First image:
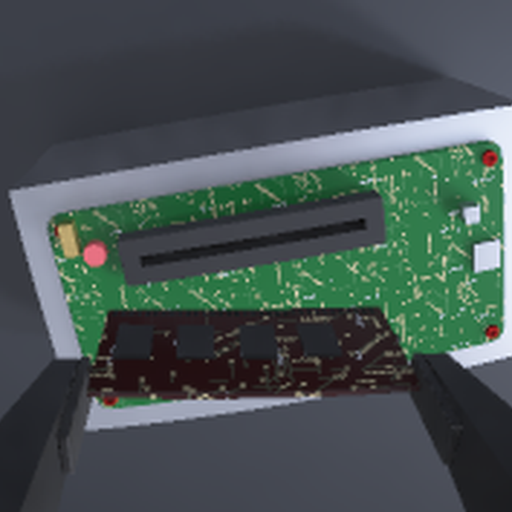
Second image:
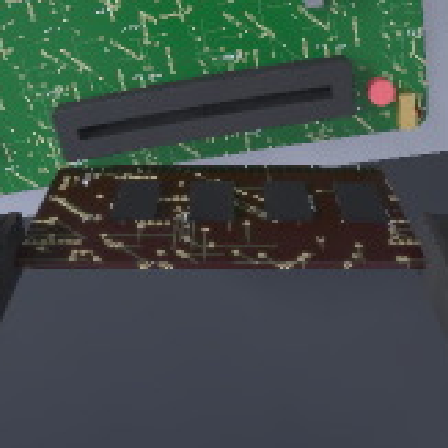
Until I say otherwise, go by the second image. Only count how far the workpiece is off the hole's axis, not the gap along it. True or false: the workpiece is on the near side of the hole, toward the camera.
True
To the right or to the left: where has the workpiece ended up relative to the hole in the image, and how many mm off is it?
To the right, 4.7 mm
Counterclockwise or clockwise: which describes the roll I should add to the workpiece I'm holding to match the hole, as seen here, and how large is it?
Counterclockwise, 10°.
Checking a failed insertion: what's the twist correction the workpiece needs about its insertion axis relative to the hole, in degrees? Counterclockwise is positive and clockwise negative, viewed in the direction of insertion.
10°
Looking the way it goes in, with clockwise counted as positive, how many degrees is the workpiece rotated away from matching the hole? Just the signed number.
+10
